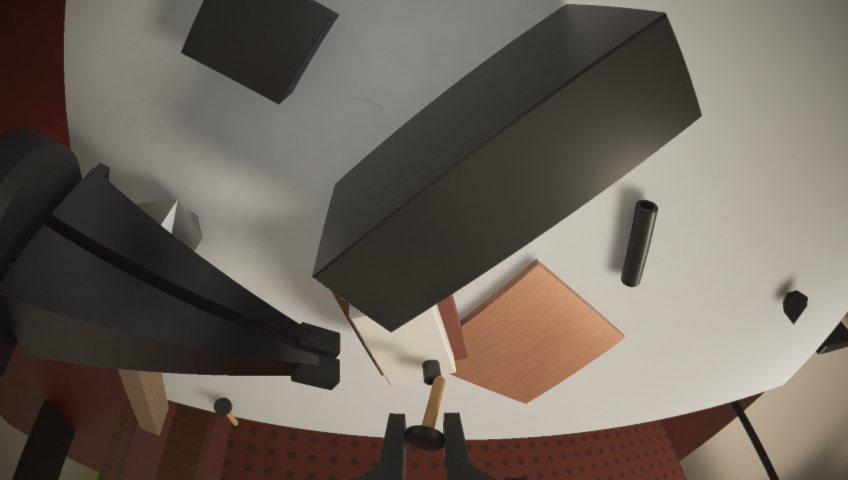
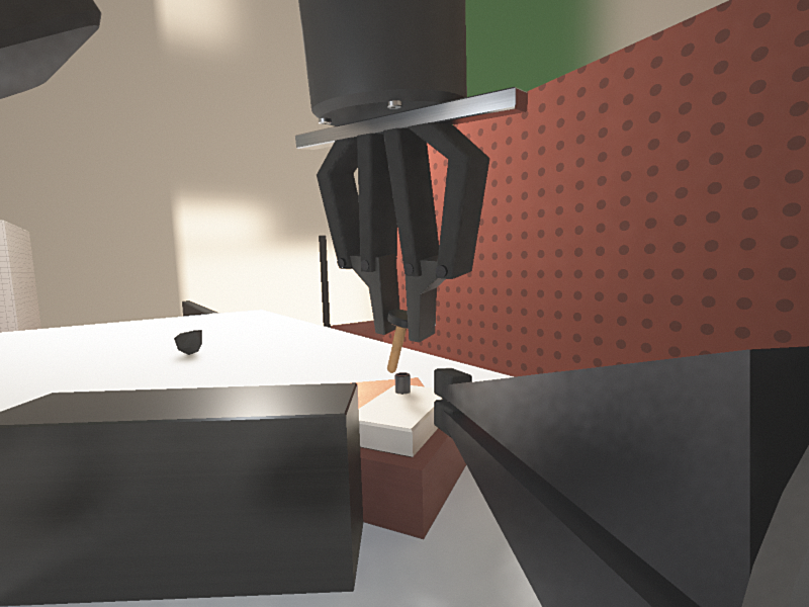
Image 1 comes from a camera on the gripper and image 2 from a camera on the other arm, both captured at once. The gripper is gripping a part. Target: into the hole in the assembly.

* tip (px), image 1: (440, 377)
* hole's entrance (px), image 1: (432, 381)
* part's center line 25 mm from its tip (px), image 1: (426, 432)
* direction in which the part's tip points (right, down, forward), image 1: [0.23, -0.56, 0.80]
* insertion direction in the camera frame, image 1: [-0.09, -0.57, 0.81]
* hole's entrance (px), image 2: (402, 374)
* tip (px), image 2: (390, 372)
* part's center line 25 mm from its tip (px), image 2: (402, 323)
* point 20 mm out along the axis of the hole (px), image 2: (401, 332)
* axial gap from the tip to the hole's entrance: 1.6 mm
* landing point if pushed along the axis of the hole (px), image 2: (391, 375)
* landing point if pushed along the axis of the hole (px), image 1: (440, 374)
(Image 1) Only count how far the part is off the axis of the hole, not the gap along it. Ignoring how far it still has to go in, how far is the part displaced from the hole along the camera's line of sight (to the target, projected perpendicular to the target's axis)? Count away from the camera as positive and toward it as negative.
-4.7 mm
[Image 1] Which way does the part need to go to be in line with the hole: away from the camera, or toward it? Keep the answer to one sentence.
It needs to go away from the camera.
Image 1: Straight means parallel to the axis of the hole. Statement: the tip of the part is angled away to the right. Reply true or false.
true
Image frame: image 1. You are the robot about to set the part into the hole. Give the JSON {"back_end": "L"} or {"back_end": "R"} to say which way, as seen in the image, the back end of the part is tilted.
{"back_end": "L"}
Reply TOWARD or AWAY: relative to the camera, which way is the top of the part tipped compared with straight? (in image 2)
TOWARD
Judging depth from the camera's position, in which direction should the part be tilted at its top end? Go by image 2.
Away from the camera's position
